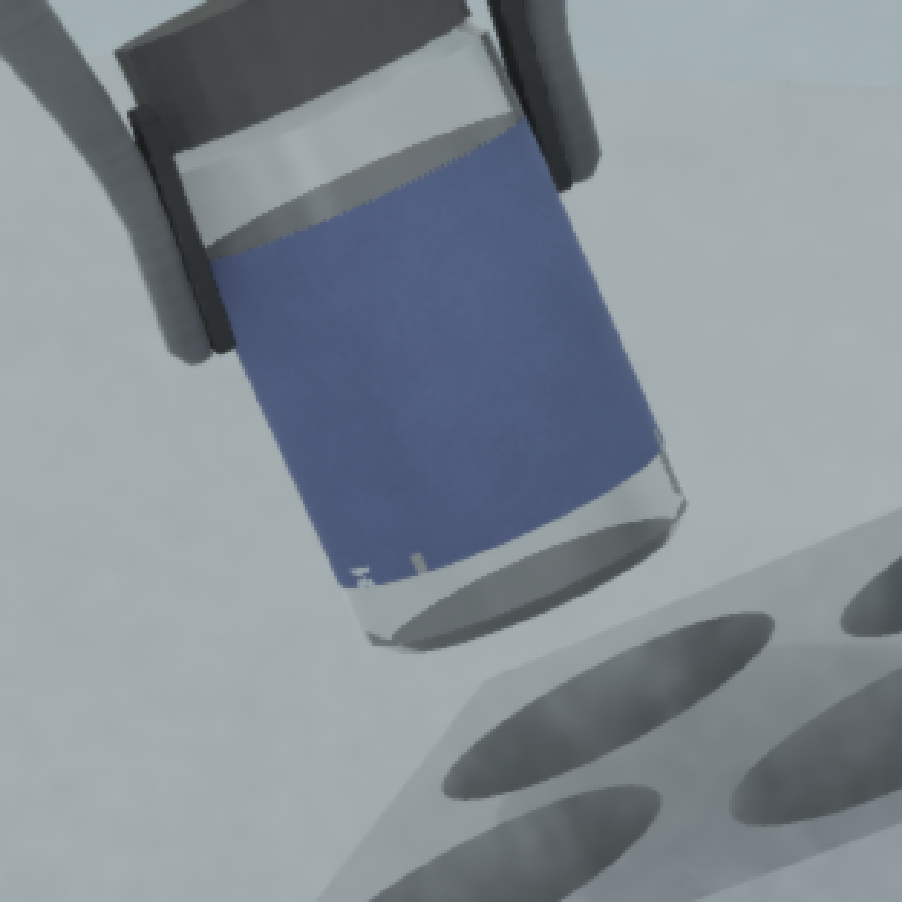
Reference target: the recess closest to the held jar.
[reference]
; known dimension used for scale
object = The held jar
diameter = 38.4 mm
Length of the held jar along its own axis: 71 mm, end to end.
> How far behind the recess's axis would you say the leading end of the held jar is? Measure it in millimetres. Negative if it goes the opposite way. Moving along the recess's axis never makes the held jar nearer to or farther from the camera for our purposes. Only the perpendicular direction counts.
-8.9
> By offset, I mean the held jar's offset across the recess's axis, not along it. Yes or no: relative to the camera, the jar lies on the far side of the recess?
No
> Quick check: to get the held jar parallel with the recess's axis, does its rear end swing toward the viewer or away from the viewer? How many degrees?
0.7° toward
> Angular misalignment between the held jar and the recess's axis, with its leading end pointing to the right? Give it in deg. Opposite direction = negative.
-4.4
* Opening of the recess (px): x=607, y=705
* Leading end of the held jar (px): x=531, y=585
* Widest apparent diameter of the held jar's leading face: 316 px
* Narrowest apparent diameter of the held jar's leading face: 59 px
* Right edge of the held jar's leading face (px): x=677, y=521
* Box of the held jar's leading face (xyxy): [387, 518, 677, 654]
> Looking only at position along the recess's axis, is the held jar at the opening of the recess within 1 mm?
No
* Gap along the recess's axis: 17.9 mm
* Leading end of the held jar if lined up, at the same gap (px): x=533, y=566
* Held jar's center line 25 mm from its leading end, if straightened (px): x=425, y=385
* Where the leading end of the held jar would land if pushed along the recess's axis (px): x=606, y=726
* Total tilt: 4.4°
